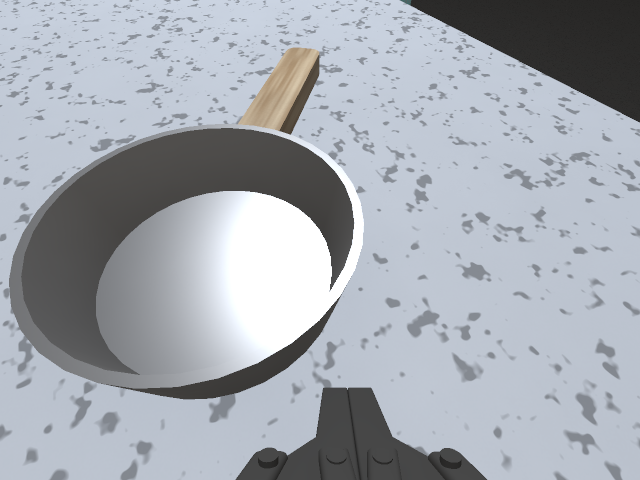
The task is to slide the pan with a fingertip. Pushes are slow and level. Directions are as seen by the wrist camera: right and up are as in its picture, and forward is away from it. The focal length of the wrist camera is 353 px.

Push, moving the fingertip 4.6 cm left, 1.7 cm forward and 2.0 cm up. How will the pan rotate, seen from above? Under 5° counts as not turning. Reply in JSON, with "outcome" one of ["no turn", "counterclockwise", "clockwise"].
{"outcome": "clockwise"}

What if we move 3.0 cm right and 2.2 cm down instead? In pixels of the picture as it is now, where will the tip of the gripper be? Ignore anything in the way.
(442, 471)
